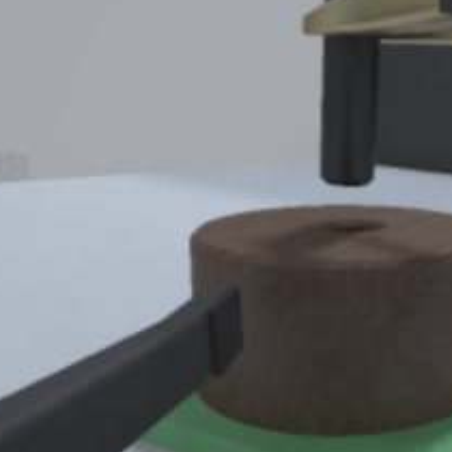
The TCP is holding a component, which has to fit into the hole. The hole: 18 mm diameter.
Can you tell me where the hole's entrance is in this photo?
(354, 225)
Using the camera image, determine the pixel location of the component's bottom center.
(346, 183)
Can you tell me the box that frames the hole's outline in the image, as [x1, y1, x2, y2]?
[325, 220, 382, 230]
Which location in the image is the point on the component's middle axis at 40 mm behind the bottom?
(351, 55)
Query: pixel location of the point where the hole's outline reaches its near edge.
(354, 230)
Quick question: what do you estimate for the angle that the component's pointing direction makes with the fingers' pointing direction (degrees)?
86.5°
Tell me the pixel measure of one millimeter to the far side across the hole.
0.6
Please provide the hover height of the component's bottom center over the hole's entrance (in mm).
12.6 mm
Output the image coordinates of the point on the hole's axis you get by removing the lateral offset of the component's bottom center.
(354, 186)
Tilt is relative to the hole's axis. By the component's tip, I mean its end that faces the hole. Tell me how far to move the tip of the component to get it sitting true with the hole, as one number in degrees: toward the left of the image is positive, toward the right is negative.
-1.8°
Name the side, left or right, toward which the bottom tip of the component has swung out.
left
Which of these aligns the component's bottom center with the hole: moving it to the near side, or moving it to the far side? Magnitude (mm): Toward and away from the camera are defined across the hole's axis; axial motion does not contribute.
Hard to tell from this view: probably between 11.0 mm to the near side and 4.0 mm to the far side. I'd look again from closer, or from another side.
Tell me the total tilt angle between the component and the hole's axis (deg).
2.2°
